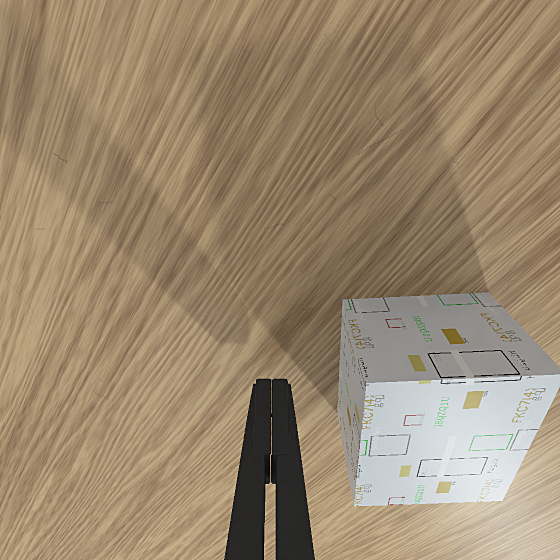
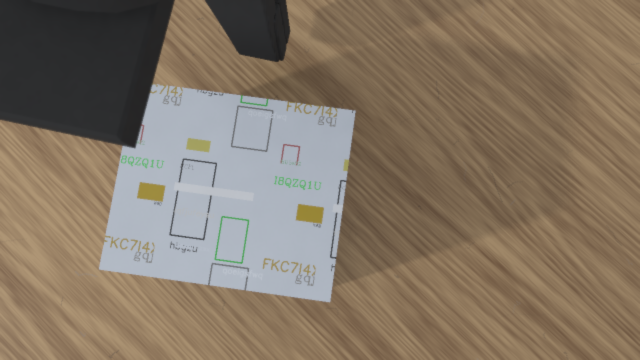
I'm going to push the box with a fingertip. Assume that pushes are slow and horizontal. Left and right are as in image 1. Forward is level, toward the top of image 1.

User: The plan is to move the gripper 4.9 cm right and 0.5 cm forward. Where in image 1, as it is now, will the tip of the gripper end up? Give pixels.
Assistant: (385, 384)

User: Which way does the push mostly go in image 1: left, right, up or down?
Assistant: right

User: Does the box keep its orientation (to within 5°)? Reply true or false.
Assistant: true

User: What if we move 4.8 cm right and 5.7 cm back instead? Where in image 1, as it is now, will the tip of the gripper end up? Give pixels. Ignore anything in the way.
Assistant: (364, 468)
